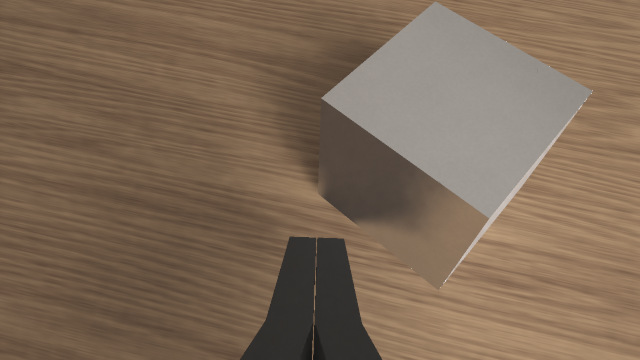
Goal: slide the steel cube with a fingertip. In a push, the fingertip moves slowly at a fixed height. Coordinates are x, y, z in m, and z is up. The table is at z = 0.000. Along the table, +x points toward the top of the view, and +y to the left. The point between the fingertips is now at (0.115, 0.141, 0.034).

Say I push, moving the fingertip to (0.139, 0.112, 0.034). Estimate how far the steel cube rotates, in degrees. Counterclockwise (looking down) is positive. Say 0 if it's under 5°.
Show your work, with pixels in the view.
The push goes from (315, 267) to (427, 177).
In the view, it goes mostly right.
The center of mass is at (436, 149). Projected to the push's height, it's at (445, 128).
The push's line passes below the center of mass.
Pushing right, below the center of mass, turns it counterclockwise.
Answer: 11

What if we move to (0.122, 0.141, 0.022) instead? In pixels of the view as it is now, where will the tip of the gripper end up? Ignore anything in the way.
(315, 254)

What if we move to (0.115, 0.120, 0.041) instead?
(409, 257)

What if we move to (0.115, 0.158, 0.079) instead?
(201, 160)
